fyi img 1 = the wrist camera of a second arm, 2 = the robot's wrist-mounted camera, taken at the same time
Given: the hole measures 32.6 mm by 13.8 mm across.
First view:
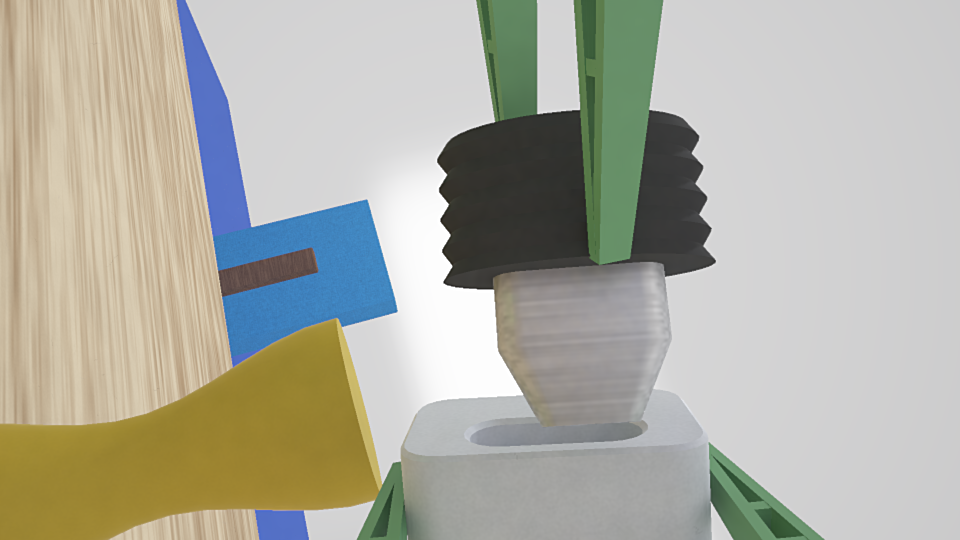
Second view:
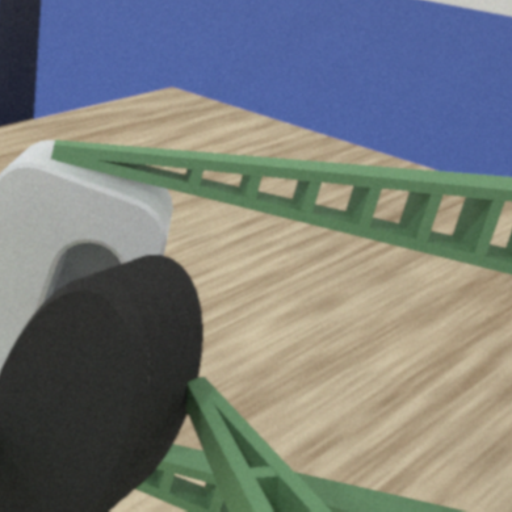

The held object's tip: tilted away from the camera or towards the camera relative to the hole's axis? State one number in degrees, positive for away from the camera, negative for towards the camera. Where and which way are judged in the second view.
+1
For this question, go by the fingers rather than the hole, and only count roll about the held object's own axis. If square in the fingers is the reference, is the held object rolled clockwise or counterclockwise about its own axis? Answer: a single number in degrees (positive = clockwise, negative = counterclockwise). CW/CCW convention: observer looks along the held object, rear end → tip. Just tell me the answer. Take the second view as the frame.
+25
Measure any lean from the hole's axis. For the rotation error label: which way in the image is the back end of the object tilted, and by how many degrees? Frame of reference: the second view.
Left, 20°
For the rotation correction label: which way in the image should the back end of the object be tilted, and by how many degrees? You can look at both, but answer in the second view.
Right, 20°
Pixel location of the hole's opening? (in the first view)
(555, 429)
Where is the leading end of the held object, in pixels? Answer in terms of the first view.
(591, 424)
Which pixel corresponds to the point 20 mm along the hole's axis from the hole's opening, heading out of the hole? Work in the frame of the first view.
(548, 325)
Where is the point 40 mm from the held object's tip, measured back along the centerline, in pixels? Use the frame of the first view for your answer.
(569, 188)
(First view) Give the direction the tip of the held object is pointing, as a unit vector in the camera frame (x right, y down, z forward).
[0.06, 0.97, -0.23]
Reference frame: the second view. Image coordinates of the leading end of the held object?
(179, 348)
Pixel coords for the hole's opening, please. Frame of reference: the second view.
(73, 320)
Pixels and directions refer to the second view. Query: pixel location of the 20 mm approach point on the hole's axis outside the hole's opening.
(57, 357)
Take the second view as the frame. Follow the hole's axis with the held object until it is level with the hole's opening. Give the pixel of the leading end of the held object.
(180, 334)
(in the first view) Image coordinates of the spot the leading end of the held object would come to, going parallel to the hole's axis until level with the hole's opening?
(593, 469)
